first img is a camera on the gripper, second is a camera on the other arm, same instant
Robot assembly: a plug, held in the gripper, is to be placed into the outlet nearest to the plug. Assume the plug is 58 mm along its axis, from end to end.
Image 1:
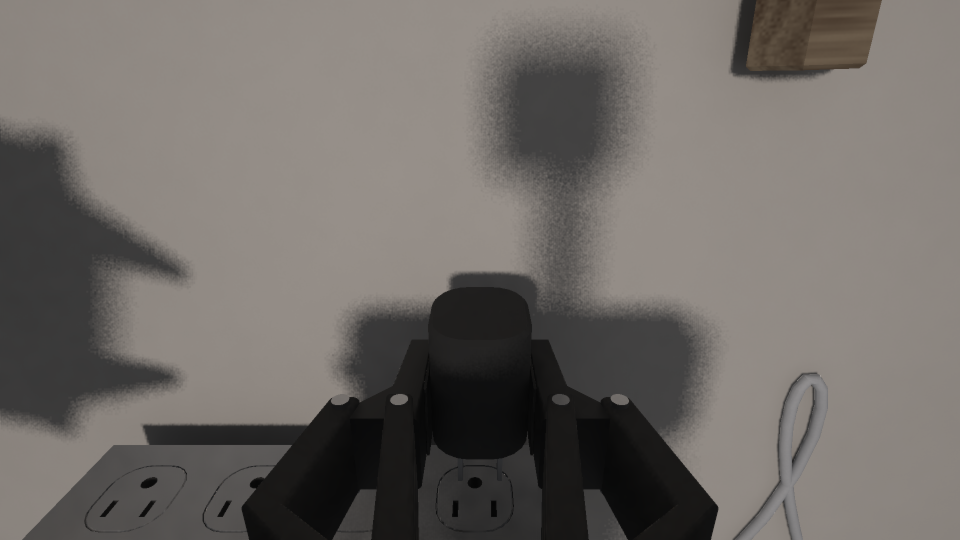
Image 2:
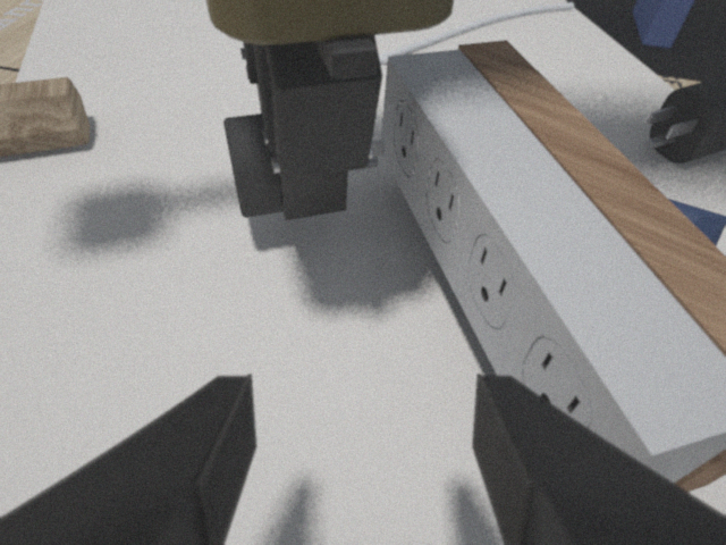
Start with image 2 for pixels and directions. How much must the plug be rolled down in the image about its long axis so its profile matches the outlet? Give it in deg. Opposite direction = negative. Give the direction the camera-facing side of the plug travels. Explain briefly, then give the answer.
Across its tip, its midline runs from (376,165) to (379,131)
Matched to the outlet, that would run from (376,165) to (379,131)
So it's rolled about 0°
=> 0

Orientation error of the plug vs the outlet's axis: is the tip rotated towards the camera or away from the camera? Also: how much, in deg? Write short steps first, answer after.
If it were straight, the plug would be seen about 74° from end-on
It's seen about 74° from end-on
Its rear end leans 74 - 74 = 0°
=> 0°

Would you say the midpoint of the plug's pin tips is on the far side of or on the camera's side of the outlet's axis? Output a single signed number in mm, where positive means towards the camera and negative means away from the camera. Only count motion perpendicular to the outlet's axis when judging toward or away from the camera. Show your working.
Image 2: tip at (377,148), outlet at (405,139)
Image 1: tip at (480,462), outlet at (474,496)
Let g be the gap along the axis, d the offset away from image 2's camera, and s the offset downward in image 2
s ≈ 2.1 mm
In image 2 it looks 11.4 mm out along the axis: 0.94 g + 0.33 d = 11.4
In image 1 it looks 1.8 mm across the axis (right is positive): 0.81 d - 0.59 s = 1.8
Solving: g = 10.8 mm, d = 3.8 mm
=> -3.8

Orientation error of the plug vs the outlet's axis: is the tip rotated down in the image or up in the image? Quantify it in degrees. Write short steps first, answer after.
Tip at (377,148)
50 mm back along its center line: (253,166)
If it were straight, that would be at (253,166)
The difference has a component of 0.0 px down in the image
At about 2.7 px/mm, that's 0.0 / 2.7 = 0.0 mm
Its rear end leans asin(0.0 / 50) = 0° that way
=> 0°
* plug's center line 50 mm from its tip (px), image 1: (480,333)
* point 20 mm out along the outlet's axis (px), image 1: (474,449)
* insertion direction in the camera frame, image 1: [0.00, 0.92, 0.38]
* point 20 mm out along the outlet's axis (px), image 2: (357,146)
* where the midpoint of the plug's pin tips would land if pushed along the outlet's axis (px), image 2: (402,145)
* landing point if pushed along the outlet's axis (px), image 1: (480,487)
